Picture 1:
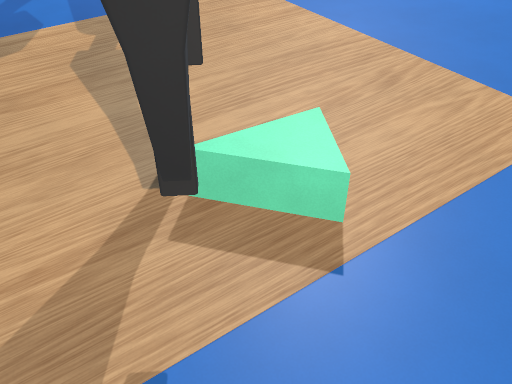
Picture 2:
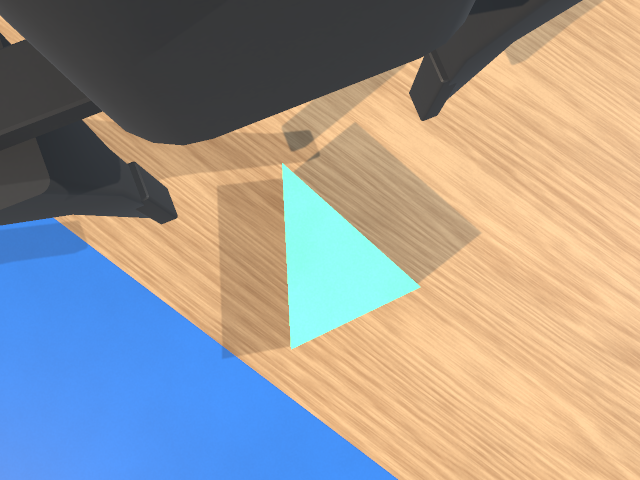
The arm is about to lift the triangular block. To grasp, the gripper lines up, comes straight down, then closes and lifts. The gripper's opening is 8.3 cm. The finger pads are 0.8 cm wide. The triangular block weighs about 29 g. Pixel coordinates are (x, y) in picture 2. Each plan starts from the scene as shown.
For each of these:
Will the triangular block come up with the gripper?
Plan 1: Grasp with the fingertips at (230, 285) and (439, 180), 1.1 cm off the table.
Yes.
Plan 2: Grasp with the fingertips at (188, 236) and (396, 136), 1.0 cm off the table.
Yes.
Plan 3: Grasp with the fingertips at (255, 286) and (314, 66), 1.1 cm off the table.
No.
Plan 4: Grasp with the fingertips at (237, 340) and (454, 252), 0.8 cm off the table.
Yes.
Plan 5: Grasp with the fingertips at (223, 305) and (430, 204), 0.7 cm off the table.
Yes.
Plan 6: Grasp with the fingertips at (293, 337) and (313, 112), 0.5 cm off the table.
No.
